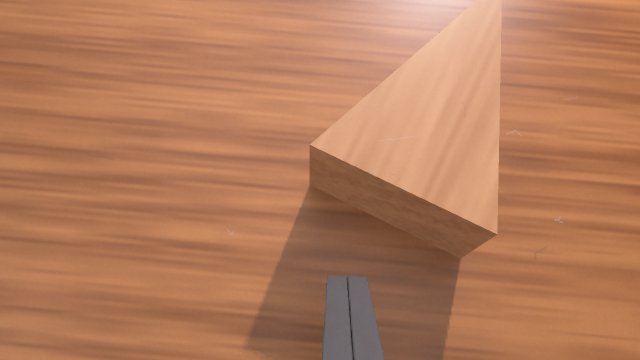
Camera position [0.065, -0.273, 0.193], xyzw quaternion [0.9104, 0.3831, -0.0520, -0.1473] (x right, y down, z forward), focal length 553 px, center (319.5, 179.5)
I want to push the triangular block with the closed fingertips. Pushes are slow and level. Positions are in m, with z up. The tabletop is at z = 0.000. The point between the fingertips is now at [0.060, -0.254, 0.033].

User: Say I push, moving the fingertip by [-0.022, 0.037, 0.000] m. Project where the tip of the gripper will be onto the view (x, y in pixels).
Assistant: [380, 156]

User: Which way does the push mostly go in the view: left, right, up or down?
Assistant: up

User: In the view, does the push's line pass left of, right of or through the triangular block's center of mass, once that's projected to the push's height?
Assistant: Left of it

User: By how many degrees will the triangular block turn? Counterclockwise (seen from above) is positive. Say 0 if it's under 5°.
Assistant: -9
